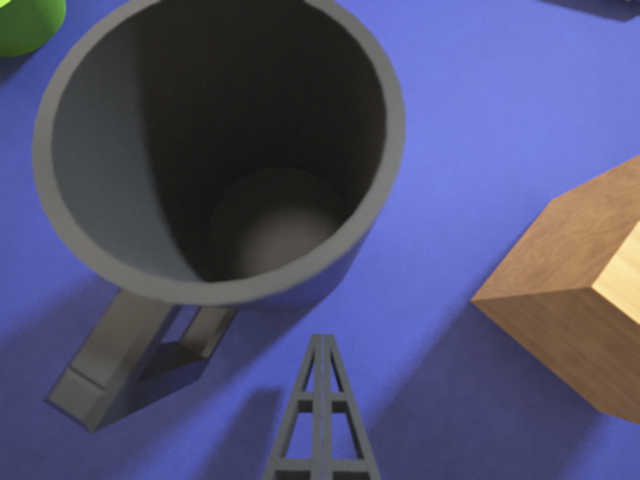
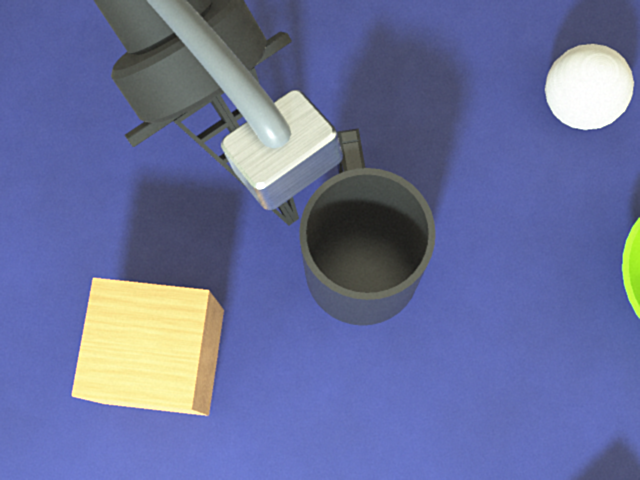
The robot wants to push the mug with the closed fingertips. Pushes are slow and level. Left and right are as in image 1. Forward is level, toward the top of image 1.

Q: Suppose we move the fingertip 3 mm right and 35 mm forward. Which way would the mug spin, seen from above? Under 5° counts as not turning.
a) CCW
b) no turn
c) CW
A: a

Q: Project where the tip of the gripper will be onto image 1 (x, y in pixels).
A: (330, 241)
